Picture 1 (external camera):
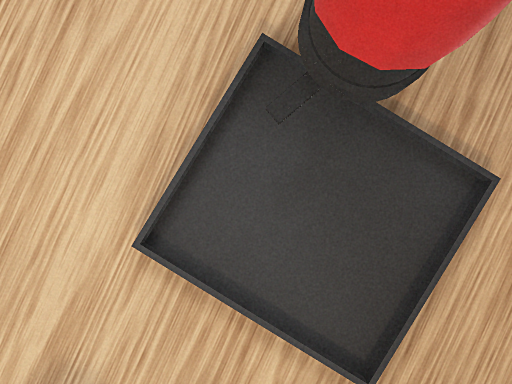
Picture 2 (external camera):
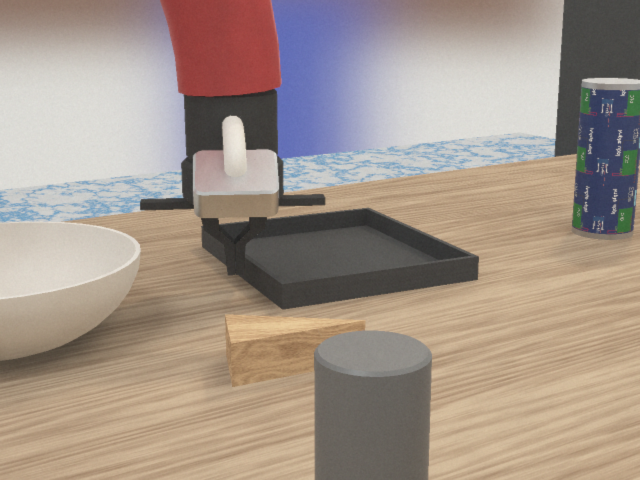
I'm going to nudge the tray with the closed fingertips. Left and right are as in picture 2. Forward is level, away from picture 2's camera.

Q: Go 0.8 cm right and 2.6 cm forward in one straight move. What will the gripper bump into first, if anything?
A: The tray
